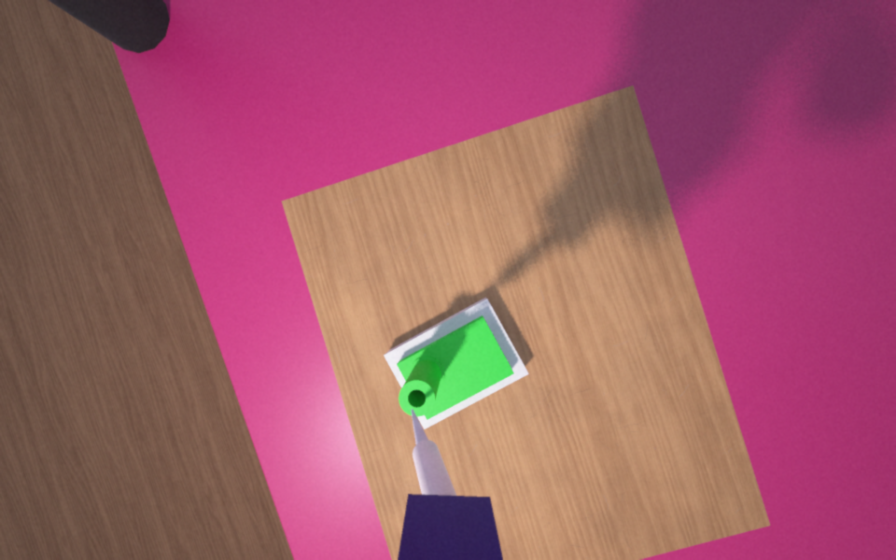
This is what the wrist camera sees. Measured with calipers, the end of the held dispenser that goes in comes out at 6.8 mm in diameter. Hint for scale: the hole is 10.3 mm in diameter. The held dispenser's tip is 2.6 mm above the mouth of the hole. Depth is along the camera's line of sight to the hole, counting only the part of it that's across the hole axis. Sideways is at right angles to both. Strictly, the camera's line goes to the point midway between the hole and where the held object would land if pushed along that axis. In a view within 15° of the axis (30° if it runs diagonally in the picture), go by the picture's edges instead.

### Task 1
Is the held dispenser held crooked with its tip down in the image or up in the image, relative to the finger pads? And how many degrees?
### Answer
1 degree down
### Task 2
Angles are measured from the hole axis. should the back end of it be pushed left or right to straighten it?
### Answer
left
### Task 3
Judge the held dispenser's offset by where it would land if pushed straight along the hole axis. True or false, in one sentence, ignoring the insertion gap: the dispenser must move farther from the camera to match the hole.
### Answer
False, it must not move farther from the camera.
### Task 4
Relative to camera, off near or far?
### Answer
Far
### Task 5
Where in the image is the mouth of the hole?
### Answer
(416, 398)
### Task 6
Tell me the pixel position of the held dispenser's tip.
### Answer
(412, 409)
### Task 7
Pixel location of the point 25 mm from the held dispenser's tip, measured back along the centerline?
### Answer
(417, 428)
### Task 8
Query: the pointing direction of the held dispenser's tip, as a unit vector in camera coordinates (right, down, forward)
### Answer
[-0.21, -0.01, 0.98]
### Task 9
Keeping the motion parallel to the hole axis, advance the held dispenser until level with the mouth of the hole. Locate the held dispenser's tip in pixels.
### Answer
(412, 408)
